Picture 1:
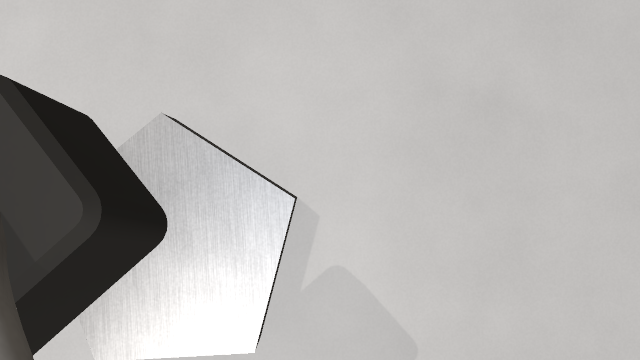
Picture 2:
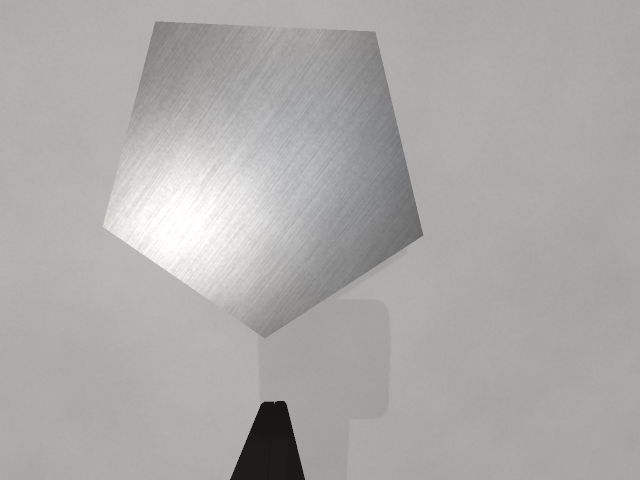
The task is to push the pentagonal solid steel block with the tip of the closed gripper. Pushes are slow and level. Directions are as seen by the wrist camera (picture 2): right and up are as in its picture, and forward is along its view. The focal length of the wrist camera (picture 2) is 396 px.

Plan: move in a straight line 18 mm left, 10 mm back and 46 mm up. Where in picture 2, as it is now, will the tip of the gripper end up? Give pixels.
[197, 239]

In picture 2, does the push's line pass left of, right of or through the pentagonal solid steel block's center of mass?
Left of it

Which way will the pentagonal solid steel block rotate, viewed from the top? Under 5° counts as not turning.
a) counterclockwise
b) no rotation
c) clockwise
c

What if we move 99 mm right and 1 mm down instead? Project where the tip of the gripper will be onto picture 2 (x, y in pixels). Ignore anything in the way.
[635, 409]
